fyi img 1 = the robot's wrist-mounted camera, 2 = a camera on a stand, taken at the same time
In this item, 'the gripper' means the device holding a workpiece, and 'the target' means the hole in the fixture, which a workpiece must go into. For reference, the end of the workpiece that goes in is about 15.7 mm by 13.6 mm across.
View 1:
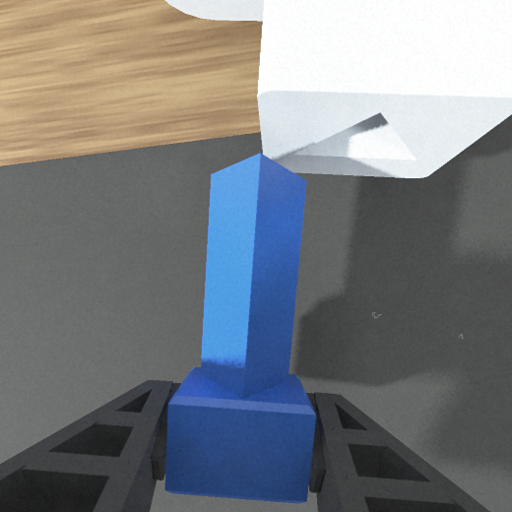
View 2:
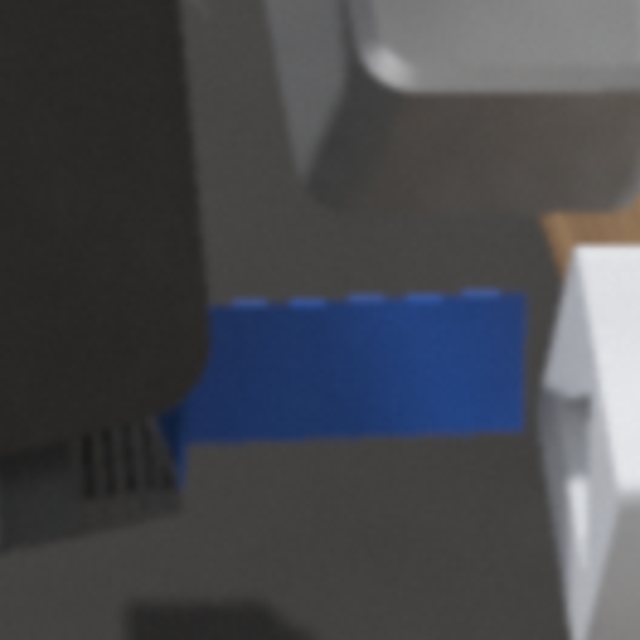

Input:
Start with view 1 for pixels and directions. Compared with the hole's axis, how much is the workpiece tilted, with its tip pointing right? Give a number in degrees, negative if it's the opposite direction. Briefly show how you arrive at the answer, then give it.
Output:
Tip at (259, 170)
30 mm back along its center line: (245, 362)
If it were straight, that would be at (245, 362)
The difference has a component of 0.3 px left
At about 6.03 px/mm, that's 0.3 / 6.03 = 0.0 mm
Its tail end leans asin(0.0 / 30) = 0° that way
So: 0
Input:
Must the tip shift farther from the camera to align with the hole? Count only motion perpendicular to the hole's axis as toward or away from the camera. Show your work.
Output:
View 1: tip at (259, 170), hole at (361, 145)
View 2: tip at (516, 338), hole at (576, 454)
Let g be the gap along the axis, d the offset away from view 1's camera, and s the offset to the right in view 1
s ≈ -14.6 mm
In view 1 it looks 3.3 mm out along the axis: 0.95 g + 0.31 d + 0.03 s = 3.3
In view 2 it looks -11.6 mm across the axis (down is positive): 0.56 d + 0.83 s = -11.6
Solving: g = 3.6 mm, d = 0.9 mm
So: no
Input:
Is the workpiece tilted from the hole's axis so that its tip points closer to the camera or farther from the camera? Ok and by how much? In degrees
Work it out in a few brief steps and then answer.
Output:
If it were straight, the workpiece would be seen about 75° from end-on
It's seen about 76° from end-on
Its tail end leans 76 - 75 = 1° farther from the camera, so its tip points closer to the camera
So: closer, 1 degree
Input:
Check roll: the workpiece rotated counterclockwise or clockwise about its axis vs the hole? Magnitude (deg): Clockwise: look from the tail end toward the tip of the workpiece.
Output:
clockwise, 4 degrees
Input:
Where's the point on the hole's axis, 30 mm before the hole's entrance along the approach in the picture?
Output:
(338, 349)
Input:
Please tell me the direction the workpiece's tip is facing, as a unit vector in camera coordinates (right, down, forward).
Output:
[0.07, -0.98, -0.17]
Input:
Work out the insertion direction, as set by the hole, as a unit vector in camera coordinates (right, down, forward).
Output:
[0.07, -0.99, -0.15]
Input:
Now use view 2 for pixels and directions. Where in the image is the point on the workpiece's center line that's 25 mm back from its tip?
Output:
(267, 349)
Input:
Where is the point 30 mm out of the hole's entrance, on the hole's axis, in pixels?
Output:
(270, 464)
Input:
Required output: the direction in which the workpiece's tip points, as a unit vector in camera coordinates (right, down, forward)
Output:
[1.00, -0.04, 0.02]
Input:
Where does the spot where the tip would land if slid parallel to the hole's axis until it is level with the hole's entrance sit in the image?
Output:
(553, 337)
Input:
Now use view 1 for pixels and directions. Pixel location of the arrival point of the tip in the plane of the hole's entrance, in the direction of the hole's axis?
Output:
(261, 144)
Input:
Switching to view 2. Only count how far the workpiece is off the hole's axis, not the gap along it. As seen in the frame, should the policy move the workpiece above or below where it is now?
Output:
Below
